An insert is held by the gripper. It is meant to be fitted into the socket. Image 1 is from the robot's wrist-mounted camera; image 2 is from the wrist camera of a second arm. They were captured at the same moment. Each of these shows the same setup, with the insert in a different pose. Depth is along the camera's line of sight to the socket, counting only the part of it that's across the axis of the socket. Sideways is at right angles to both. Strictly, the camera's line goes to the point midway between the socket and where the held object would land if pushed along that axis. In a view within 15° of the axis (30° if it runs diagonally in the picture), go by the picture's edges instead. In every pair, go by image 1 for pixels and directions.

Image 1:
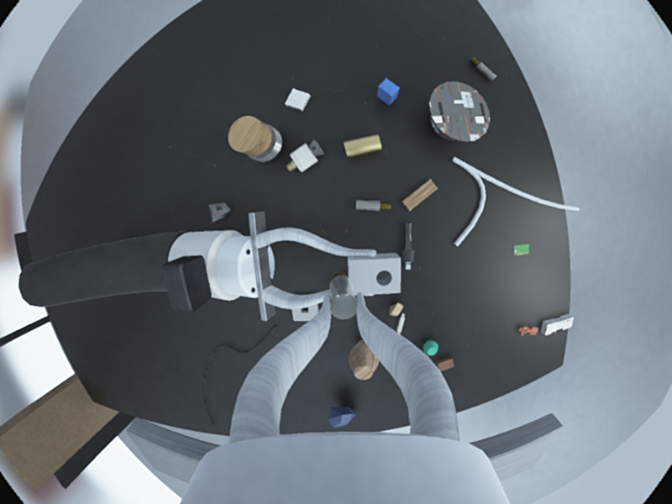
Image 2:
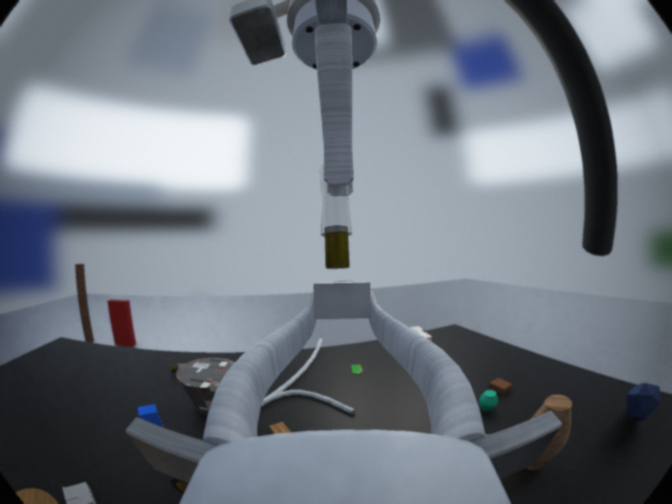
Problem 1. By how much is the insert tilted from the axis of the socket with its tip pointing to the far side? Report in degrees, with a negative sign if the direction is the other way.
0
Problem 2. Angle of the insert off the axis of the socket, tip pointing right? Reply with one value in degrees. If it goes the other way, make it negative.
-3
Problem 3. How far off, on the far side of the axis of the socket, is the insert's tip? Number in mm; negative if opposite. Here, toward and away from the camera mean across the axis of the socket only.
-10

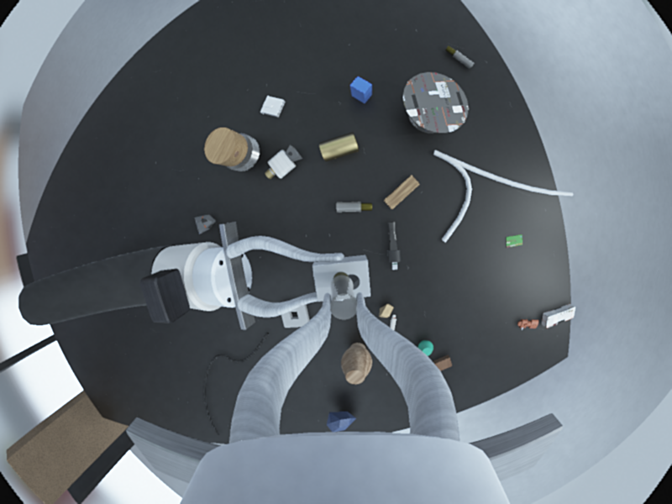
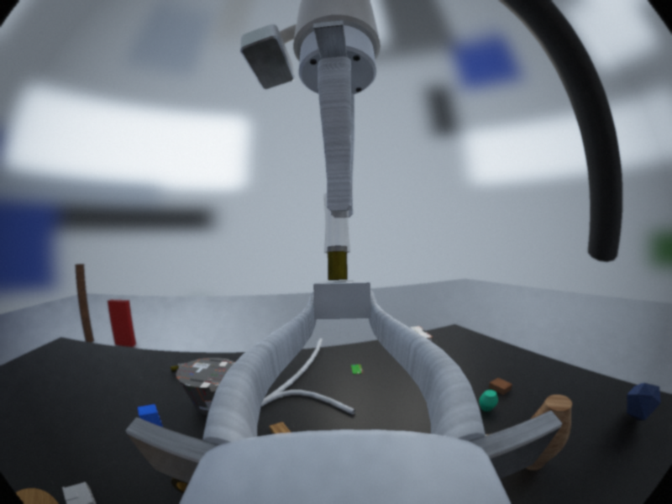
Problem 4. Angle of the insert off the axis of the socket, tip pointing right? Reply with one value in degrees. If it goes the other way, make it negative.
-2
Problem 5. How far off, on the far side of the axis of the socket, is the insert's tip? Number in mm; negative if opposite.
-3

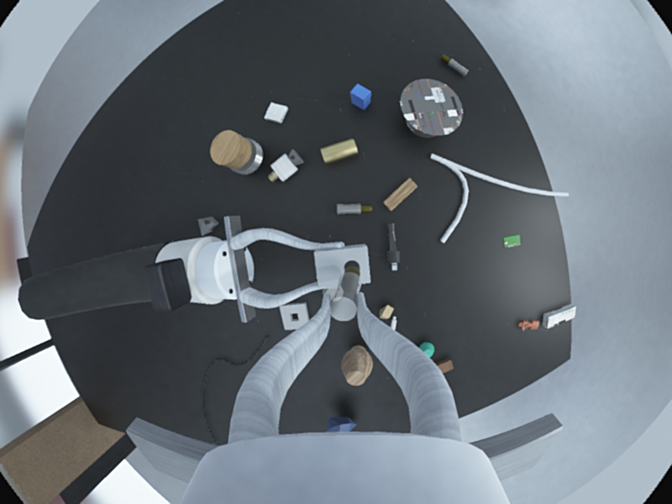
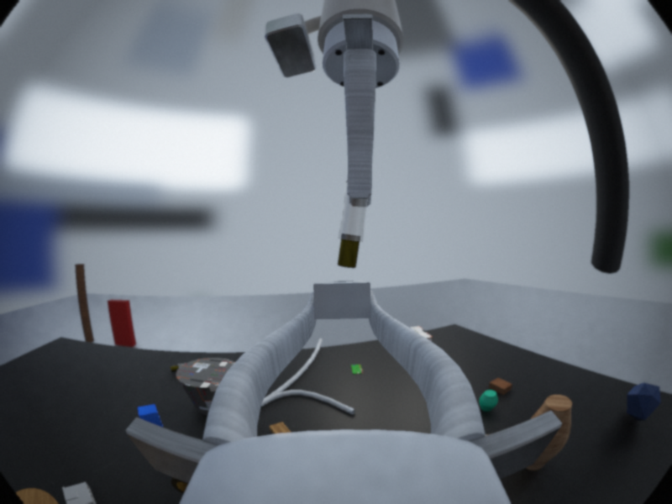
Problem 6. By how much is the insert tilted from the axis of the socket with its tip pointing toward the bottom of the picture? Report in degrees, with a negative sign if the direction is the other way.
-10
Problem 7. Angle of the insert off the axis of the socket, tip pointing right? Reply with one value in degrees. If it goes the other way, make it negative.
8
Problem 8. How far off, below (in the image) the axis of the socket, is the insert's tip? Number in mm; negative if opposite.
2

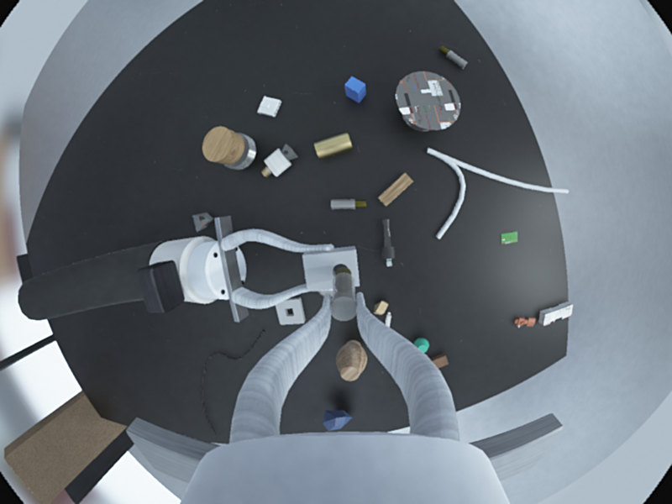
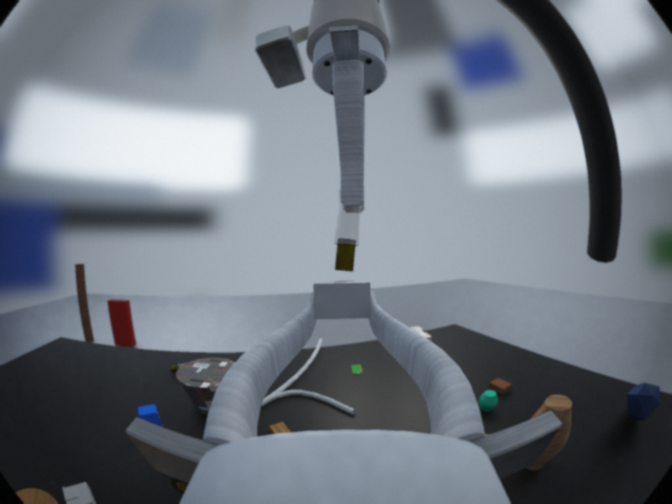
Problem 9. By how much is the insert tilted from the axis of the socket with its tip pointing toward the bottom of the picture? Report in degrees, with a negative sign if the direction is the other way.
-7
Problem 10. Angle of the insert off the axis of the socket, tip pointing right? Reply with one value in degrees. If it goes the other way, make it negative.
0
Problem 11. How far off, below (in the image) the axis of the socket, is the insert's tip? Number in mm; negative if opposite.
0

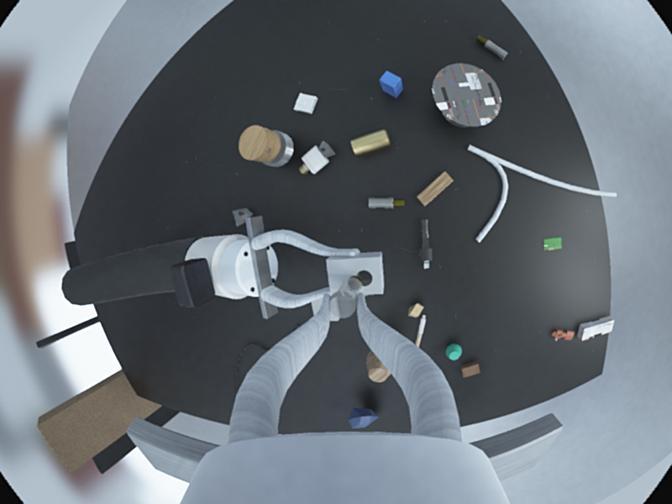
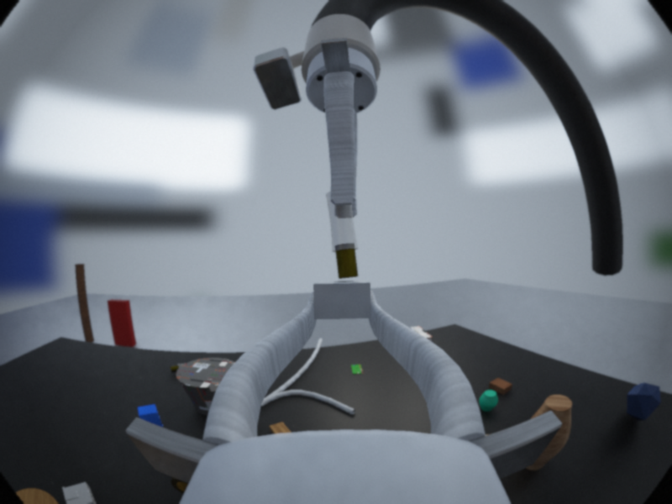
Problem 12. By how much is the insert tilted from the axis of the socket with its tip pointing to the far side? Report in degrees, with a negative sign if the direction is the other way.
5
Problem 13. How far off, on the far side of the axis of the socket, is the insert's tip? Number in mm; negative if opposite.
5
